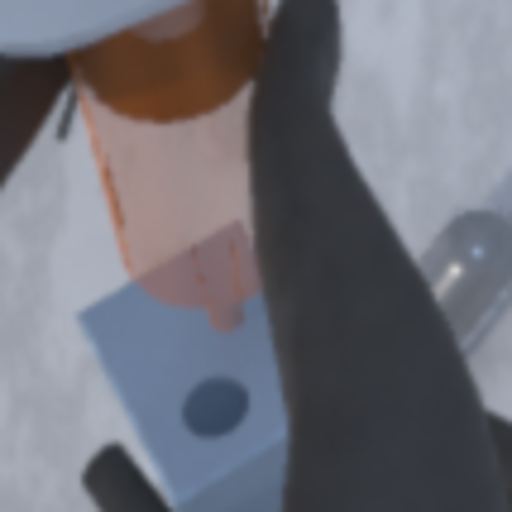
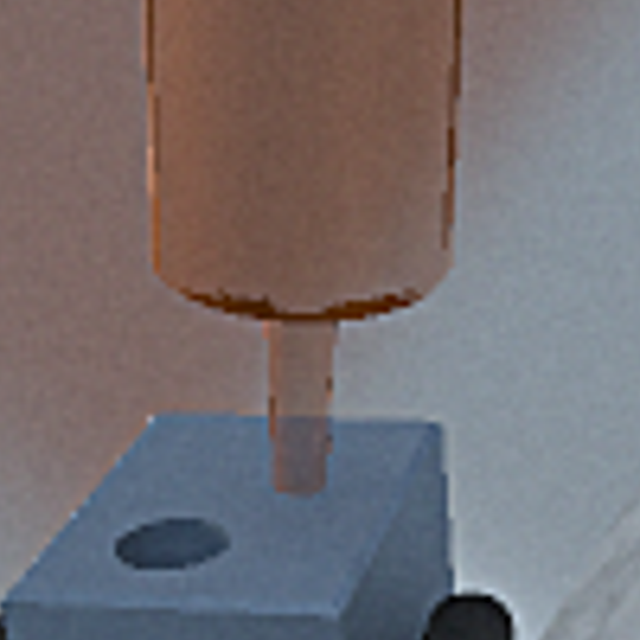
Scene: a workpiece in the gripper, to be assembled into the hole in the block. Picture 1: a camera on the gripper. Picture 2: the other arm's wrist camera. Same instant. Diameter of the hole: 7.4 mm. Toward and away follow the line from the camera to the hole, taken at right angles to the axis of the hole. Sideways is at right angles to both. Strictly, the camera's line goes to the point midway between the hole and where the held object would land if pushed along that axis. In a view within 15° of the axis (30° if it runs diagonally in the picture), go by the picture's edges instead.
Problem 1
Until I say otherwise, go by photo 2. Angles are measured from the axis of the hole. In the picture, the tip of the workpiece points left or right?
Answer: left
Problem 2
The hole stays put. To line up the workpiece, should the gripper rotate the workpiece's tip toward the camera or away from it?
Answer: Rotate the tip 7° toward the camera.
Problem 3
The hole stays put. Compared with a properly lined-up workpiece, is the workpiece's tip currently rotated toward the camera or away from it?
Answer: The tip is rotated 7° away from the camera.
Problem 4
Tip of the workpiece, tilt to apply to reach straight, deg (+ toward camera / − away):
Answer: 7°
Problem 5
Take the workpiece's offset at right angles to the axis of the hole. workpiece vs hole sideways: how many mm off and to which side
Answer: 9 mm, right
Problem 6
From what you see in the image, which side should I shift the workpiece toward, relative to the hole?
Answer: The left
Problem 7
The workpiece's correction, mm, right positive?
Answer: -9 mm
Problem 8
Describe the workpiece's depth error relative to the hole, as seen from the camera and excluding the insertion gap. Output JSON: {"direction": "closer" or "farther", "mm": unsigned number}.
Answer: {"direction": "farther", "mm": 6}
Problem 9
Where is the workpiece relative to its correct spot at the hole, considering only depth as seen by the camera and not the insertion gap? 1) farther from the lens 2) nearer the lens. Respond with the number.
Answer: 1
